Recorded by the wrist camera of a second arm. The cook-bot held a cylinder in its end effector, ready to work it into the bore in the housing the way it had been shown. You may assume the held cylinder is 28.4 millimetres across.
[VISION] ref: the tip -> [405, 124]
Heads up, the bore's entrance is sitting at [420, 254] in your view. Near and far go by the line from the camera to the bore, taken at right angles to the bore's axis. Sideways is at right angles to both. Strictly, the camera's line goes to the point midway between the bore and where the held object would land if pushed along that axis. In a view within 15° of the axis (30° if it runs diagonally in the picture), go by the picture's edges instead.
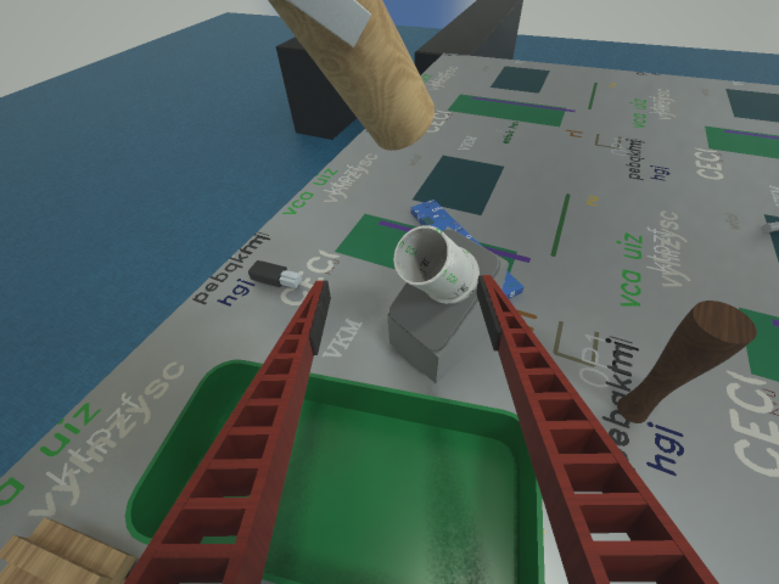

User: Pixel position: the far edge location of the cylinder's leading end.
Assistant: [390, 113]
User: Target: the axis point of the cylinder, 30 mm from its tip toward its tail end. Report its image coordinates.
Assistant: [369, 67]
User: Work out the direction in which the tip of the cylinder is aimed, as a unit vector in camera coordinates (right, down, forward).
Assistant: [0.46, 0.32, 0.83]
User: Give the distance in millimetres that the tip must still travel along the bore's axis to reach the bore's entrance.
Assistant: 45.4 mm
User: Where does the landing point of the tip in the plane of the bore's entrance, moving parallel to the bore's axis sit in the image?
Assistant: [443, 174]
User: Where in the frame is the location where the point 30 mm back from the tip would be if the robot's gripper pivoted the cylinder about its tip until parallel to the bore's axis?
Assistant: [367, 76]
